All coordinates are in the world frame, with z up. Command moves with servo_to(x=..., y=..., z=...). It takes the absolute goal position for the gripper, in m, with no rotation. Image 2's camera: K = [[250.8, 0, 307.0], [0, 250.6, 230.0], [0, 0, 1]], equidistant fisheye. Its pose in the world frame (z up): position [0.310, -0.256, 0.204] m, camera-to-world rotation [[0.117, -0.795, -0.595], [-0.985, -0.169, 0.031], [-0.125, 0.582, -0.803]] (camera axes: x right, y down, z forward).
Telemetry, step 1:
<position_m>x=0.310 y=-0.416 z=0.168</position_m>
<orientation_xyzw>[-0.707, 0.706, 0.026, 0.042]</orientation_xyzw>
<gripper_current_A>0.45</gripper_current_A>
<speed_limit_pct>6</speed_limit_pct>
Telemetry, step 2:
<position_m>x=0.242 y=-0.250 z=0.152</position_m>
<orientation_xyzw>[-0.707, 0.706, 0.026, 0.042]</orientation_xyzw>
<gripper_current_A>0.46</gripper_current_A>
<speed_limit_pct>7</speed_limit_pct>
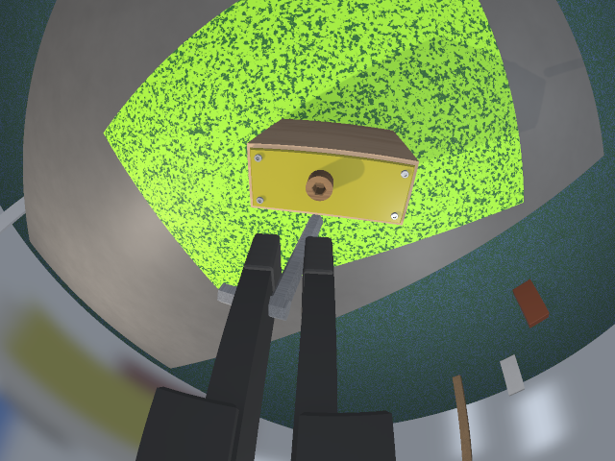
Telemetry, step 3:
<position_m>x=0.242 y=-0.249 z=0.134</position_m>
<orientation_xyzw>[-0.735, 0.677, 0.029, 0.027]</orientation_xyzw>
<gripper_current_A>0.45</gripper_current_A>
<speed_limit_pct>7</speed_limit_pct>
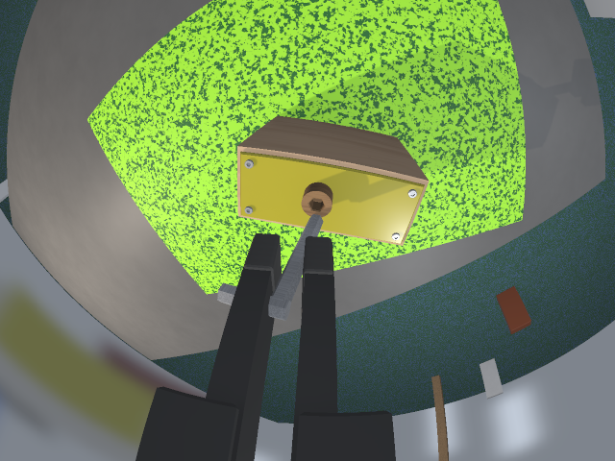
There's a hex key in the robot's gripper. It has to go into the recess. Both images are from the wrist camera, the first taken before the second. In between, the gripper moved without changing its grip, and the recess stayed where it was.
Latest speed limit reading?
7%
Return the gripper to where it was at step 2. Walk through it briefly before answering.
Now at x=0.242 y=-0.249 z=0.134
Move by x=0.000 y=-0.001 z=0.018
x: 0.242 + 0.000 = 0.242
y: -0.249 - 0.001 = -0.250
z: 0.134 + 0.018 = 0.152
Answer: servo_to(x=0.242, y=-0.250, z=0.152)
